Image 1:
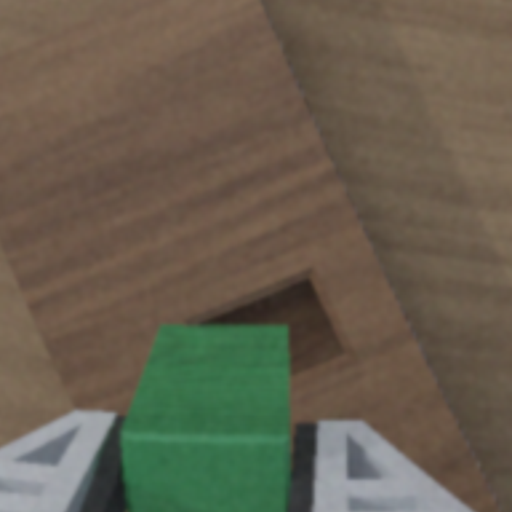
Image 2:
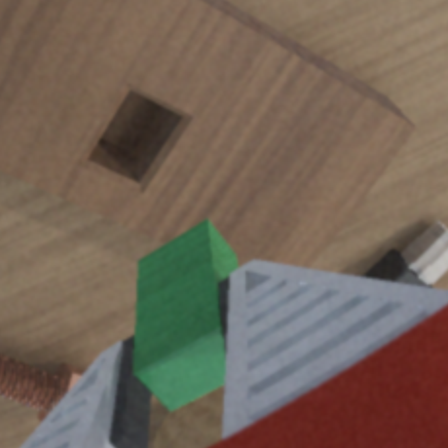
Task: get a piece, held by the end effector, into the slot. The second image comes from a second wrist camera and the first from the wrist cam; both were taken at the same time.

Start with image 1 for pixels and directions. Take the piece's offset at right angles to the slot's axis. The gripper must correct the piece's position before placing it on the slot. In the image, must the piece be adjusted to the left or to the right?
To the right

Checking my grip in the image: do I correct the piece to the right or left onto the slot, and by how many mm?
Right, 3 mm

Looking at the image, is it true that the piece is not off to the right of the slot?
Yes

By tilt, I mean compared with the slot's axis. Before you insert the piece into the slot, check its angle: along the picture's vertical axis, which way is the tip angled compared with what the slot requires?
Up

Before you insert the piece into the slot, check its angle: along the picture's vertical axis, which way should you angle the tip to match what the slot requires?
Down

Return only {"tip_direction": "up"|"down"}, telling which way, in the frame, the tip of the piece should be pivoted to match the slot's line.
{"tip_direction": "down"}

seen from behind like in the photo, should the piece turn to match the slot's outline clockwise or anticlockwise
anticlockwise

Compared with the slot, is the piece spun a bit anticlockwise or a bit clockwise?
clockwise

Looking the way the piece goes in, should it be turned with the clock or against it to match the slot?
Against it

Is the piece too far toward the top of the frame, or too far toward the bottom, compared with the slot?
Too far toward the top

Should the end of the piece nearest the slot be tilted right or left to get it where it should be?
right

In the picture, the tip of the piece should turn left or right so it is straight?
right

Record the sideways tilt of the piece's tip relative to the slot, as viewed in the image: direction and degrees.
Left, 3°
